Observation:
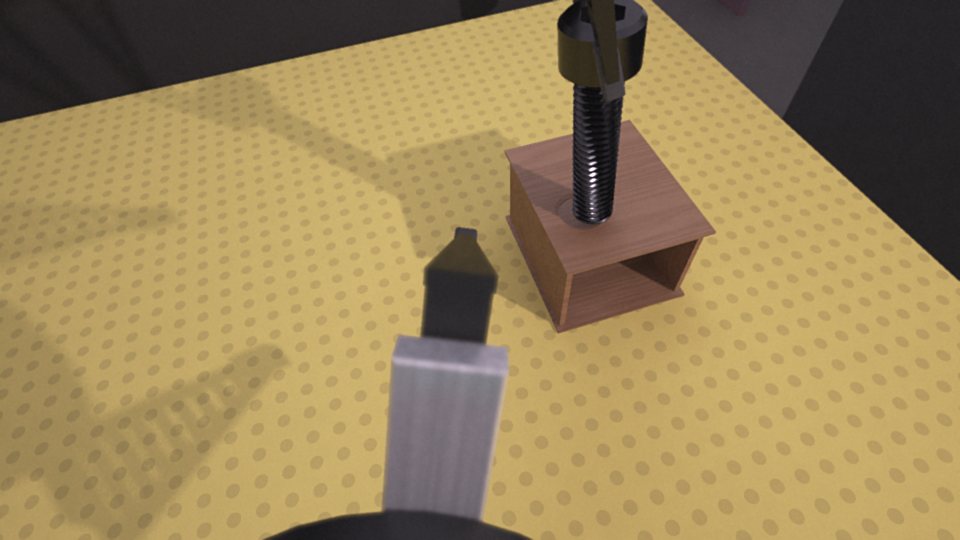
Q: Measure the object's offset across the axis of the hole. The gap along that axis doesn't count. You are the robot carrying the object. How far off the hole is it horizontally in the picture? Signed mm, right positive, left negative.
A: +6.0 mm

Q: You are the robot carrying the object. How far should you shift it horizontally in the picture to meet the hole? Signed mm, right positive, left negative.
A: -6.0 mm

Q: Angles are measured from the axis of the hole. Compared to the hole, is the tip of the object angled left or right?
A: Right.

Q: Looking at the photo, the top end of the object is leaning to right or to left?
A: left

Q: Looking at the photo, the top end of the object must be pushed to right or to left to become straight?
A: right

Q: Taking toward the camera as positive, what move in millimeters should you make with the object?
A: -1.8 mm

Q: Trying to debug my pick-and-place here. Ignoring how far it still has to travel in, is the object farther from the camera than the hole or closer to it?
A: Closer
